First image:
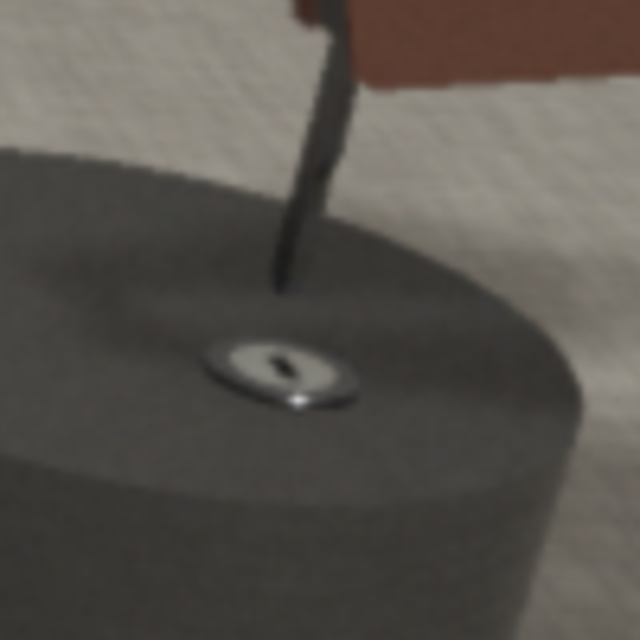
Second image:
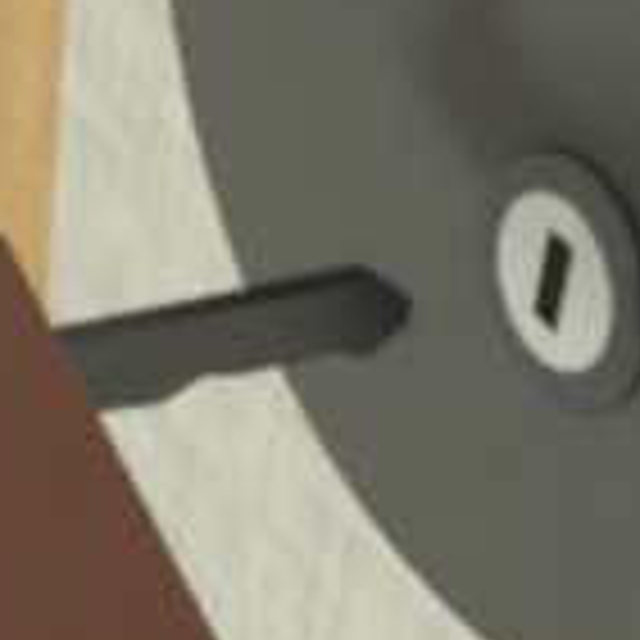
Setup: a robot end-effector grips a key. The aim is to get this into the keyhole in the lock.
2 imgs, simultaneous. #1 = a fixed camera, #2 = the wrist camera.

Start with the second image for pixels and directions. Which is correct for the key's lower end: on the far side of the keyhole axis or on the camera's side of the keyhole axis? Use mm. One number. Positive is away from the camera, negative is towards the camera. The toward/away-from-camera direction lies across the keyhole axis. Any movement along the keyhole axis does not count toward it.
2.9
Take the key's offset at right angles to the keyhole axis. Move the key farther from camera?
No
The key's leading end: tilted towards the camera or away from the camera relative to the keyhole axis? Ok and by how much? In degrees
0°
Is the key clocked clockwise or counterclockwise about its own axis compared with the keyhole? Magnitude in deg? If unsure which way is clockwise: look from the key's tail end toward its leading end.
counterclockwise, 2°
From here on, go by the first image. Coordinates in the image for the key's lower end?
(285, 293)
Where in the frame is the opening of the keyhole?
(283, 367)
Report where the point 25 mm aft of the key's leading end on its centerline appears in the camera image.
(336, 97)
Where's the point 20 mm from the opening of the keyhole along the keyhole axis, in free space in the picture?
(323, 214)
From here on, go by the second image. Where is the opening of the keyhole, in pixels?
(553, 281)
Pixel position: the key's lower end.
(402, 303)
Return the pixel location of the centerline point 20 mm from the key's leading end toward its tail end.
(141, 359)
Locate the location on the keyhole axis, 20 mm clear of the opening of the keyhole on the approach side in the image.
(298, 336)
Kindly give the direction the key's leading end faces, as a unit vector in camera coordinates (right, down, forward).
[0.95, -0.17, 0.26]
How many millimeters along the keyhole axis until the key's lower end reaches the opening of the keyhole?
10.2 mm
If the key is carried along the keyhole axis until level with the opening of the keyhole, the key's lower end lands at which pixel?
(527, 276)
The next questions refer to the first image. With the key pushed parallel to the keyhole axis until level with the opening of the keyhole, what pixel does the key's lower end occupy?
(265, 370)
